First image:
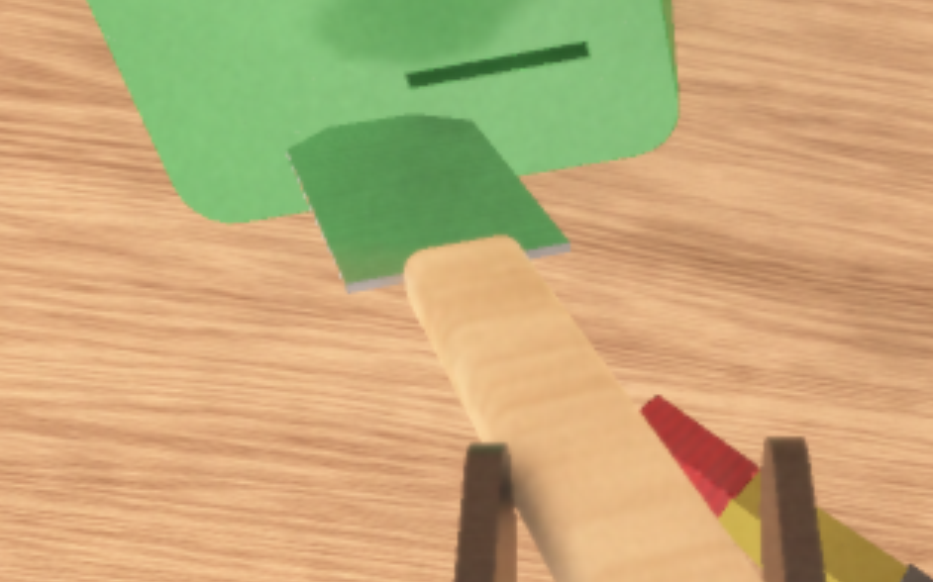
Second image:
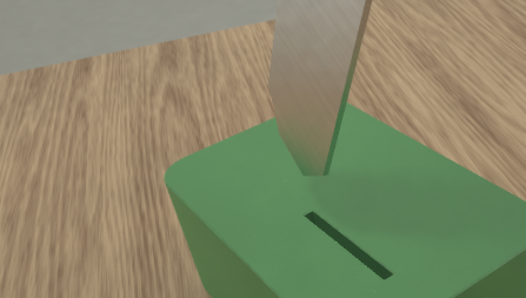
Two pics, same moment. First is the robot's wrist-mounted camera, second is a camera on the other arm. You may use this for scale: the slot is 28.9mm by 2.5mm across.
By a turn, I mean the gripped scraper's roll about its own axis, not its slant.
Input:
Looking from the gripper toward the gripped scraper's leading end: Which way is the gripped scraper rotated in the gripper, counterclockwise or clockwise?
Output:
counterclockwise
